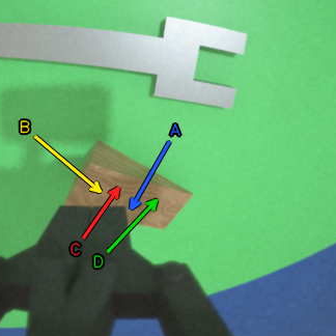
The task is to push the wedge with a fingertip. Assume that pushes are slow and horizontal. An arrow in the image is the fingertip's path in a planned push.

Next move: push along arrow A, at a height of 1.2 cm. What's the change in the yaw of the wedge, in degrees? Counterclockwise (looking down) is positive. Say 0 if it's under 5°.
-38
